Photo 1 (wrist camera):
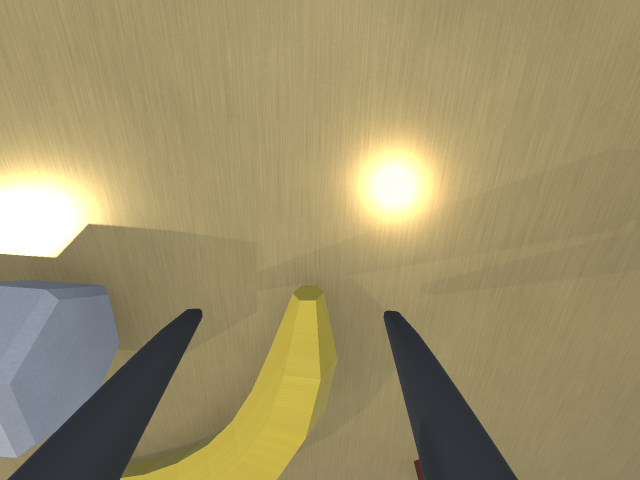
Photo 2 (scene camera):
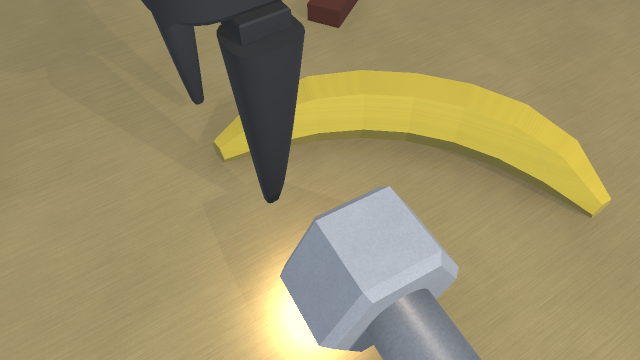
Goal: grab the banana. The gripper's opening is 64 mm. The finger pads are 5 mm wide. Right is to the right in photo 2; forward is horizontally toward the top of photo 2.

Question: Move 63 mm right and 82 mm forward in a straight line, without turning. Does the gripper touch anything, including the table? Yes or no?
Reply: Yes
